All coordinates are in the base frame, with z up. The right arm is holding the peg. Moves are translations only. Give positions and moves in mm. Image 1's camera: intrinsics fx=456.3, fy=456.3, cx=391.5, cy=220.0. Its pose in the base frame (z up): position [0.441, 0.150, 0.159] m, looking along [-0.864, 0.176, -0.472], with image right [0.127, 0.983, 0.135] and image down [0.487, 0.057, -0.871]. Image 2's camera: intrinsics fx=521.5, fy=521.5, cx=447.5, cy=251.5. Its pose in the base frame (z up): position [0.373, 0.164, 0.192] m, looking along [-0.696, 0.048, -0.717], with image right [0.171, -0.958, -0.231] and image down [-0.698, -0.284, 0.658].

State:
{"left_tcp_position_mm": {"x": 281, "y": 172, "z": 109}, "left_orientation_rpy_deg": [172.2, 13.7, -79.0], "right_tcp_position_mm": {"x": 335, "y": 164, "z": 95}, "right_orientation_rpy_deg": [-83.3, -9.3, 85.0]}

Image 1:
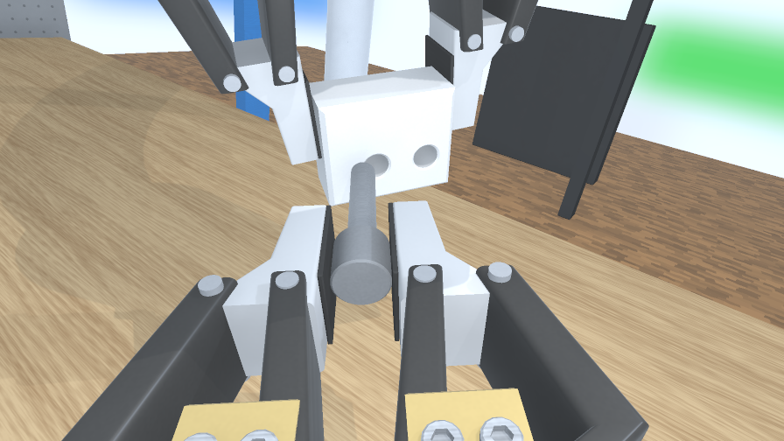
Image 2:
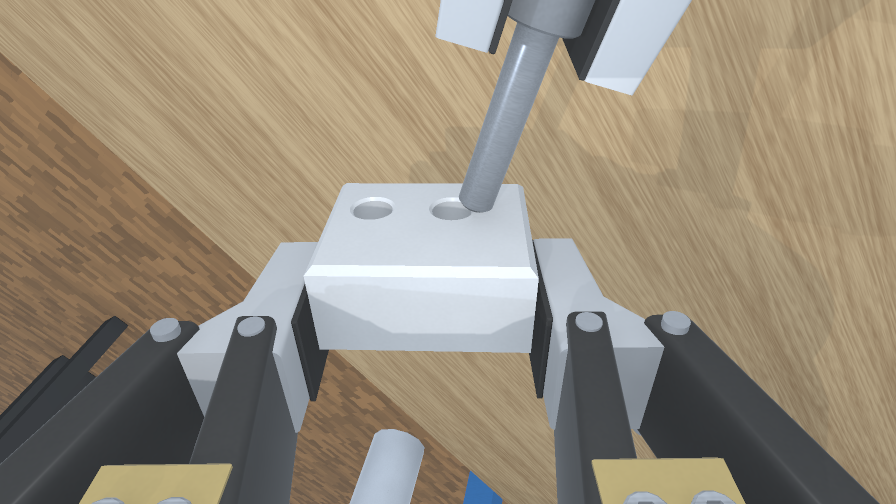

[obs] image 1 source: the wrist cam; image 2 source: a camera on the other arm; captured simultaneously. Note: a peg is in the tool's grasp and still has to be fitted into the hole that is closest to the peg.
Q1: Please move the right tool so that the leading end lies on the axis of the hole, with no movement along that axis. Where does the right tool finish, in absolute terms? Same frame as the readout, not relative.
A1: {"x": 334, "y": 169, "z": 96}
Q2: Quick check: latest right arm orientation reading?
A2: [-83.3, -9.3, 85.0]
